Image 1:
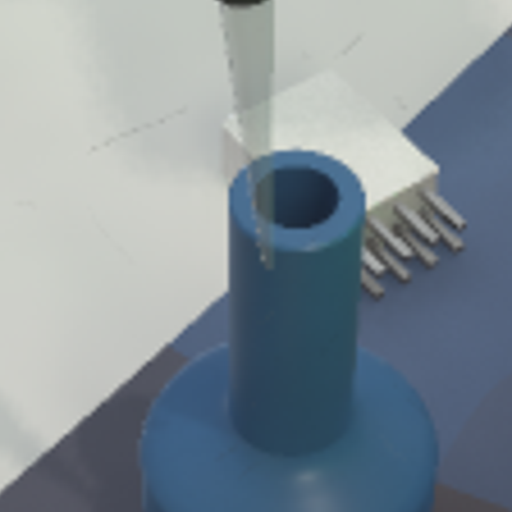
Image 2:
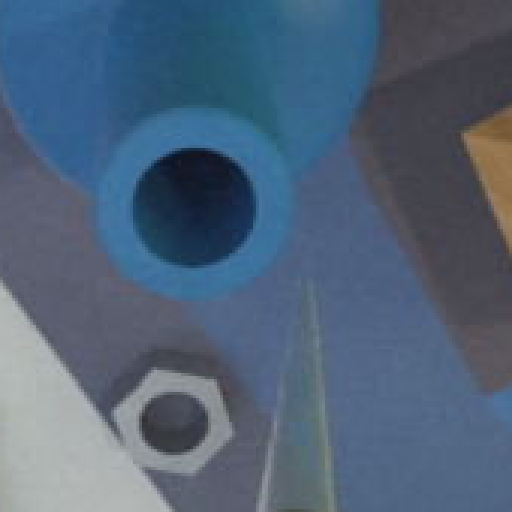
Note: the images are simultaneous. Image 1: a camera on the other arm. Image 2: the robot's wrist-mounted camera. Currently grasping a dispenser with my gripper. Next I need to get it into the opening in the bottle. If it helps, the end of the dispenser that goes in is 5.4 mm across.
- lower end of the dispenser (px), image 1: [267, 265]
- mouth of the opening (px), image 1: [296, 197]
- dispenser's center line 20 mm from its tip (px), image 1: [256, 130]
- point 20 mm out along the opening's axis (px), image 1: [300, 70]
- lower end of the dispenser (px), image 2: [306, 284]
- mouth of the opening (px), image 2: [193, 208]
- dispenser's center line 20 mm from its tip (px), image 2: [300, 408]
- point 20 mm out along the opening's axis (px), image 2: [199, 313]
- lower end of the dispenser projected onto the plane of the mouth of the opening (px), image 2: [305, 283]
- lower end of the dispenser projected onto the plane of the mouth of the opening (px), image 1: [267, 266]
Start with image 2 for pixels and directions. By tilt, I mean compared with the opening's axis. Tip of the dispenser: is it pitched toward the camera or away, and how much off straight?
Toward, 2°
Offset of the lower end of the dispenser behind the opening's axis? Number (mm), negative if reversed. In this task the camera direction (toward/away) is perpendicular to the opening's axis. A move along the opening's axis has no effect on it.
7
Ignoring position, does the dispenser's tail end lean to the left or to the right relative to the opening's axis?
left
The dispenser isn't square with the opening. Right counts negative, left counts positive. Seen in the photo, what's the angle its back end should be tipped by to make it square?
-5°
